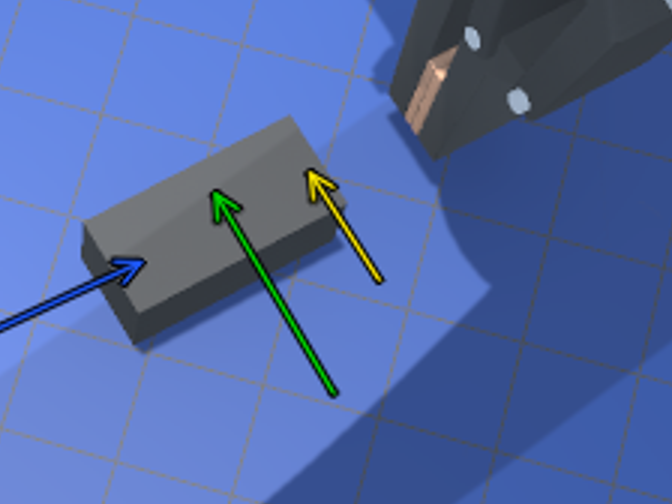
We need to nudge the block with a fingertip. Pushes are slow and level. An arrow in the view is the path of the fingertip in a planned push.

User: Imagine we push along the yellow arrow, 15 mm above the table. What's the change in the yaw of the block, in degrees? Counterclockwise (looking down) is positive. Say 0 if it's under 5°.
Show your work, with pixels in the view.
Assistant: The push goes from [379, 280] to [310, 173].
In the view, it goes mostly up.
The center of mass is at [211, 231]. Projected to the push's height, it's at [213, 221].
The push's line passes right of the center of mass.
Pushing up, right of the center of mass, turns it counterclockwise.
Answer: 36
